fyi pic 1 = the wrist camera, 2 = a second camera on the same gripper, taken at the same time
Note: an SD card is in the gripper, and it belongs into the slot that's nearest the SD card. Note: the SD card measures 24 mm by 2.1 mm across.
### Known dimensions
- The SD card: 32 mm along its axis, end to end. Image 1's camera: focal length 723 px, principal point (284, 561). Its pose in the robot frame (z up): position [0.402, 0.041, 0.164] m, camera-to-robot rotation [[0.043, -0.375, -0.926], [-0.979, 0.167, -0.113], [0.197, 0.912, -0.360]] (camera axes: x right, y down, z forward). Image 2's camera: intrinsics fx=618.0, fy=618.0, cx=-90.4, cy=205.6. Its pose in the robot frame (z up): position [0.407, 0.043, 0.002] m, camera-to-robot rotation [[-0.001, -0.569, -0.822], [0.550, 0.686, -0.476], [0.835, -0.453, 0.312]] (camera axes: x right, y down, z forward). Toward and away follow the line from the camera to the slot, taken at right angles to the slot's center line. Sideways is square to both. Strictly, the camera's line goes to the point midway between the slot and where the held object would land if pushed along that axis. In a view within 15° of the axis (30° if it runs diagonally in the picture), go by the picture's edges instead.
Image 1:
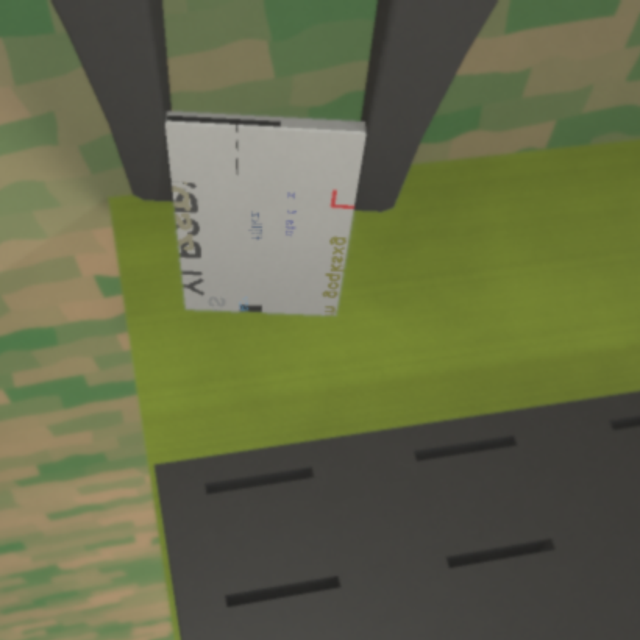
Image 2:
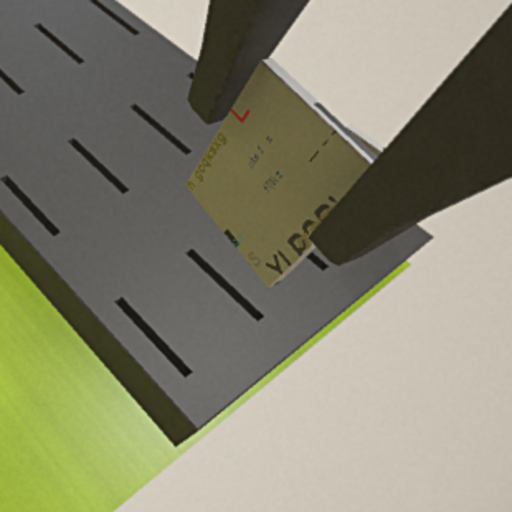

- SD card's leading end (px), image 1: (261, 307)
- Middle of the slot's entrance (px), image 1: (259, 480)
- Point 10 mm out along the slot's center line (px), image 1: (260, 458)
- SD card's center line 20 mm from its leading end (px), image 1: (264, 204)
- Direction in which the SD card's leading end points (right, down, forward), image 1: [-0.05, 0.37, 0.93]
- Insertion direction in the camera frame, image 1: [-0.04, 0.37, 0.93]
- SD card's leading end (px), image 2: (228, 232)
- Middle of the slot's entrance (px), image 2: (152, 335)
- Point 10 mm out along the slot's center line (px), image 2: (165, 319)
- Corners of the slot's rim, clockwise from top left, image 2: (114, 301), (121, 296), (193, 372), (185, 378)
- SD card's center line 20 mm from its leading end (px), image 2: (281, 164)
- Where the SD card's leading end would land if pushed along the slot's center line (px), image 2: (142, 341)
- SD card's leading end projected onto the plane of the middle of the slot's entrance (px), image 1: (258, 467)
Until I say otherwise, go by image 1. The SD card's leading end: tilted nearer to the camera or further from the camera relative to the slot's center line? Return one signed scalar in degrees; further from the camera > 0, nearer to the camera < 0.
0
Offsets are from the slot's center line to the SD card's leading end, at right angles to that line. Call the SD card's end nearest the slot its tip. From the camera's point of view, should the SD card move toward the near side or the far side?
Toward the near side.
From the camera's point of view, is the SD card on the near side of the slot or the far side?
The far side.
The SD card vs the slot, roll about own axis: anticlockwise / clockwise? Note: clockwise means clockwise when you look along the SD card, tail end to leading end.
Clockwise
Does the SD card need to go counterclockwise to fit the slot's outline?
Yes
